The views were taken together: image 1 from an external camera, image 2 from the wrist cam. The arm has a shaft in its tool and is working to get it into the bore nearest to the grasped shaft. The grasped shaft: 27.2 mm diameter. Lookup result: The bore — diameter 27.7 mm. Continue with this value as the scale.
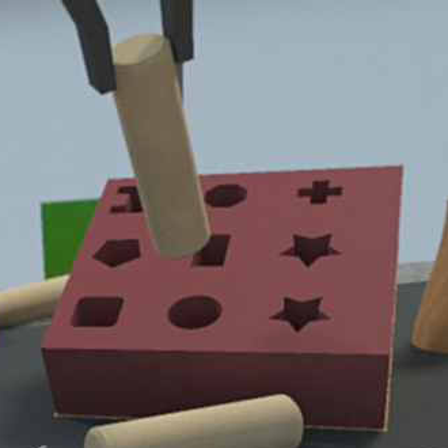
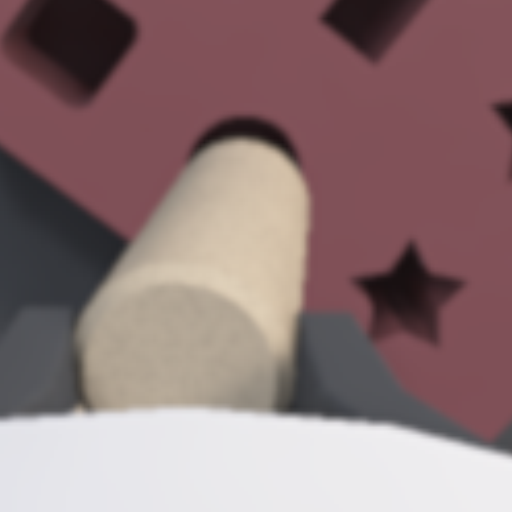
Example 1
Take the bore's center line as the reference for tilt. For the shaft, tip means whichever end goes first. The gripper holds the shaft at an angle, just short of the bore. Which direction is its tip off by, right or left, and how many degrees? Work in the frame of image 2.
Right, 7 degrees
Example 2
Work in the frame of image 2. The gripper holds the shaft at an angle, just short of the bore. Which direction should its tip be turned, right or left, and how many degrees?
Left, 7 degrees
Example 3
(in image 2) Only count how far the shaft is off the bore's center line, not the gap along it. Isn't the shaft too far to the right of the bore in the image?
No
